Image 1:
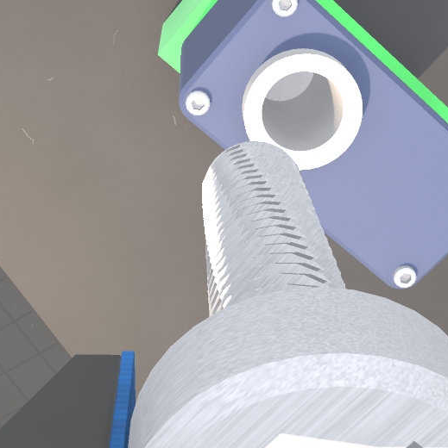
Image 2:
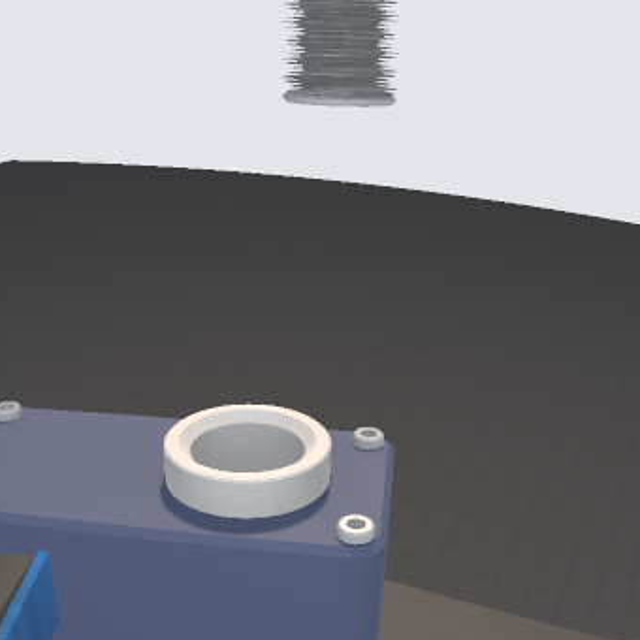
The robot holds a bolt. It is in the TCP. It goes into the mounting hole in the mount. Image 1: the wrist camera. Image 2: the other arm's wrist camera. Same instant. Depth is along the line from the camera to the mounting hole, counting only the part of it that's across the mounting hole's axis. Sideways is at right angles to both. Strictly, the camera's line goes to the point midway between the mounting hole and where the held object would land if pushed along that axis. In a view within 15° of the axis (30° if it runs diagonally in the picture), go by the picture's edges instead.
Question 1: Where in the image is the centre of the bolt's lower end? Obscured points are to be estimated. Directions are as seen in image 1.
[252, 187]
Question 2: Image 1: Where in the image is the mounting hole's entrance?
[303, 113]
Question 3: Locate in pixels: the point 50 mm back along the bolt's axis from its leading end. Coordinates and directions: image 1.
[277, 306]
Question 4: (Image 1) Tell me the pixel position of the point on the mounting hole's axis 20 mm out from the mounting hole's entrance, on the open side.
[313, 135]
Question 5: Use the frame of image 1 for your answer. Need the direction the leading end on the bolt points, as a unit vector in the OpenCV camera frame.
[0.00, -0.40, 0.92]
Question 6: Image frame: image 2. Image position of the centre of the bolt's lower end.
[339, 102]
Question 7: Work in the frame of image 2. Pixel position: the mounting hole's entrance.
[247, 438]
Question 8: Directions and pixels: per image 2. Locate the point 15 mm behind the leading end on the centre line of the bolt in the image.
[341, 16]
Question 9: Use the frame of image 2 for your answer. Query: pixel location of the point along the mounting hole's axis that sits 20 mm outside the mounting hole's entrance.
[246, 337]
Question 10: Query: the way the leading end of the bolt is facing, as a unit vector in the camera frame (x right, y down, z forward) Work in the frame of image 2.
[-0.02, 0.88, 0.48]
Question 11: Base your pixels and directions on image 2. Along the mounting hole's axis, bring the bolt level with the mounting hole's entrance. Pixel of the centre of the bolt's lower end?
[328, 419]
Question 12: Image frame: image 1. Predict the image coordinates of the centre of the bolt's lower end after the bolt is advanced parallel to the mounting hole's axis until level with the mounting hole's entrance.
[236, 110]
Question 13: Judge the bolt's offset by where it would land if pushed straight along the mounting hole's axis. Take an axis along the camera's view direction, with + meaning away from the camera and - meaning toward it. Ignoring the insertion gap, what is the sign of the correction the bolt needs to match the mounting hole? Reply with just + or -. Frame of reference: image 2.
-
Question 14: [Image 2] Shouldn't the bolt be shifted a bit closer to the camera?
Yes
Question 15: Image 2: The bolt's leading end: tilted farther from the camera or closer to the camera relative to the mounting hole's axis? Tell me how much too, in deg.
0 deg
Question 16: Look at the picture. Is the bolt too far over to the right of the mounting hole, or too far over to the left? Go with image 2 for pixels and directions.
right
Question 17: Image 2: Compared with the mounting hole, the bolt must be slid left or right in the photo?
Left
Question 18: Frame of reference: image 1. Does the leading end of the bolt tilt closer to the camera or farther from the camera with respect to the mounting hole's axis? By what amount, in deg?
0 deg
